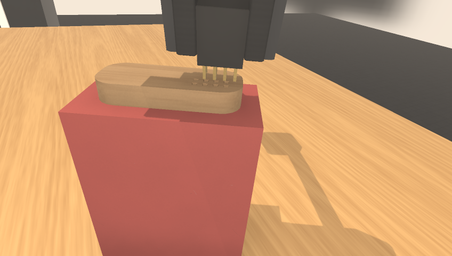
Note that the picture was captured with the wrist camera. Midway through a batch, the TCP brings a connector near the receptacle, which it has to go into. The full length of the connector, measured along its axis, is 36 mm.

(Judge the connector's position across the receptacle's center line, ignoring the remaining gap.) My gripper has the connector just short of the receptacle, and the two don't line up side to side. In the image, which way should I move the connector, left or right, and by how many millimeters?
Left, 4.4 mm

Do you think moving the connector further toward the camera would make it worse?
No

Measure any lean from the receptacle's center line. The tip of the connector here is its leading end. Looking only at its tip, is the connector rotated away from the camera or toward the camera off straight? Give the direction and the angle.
Away from the camera, 14°
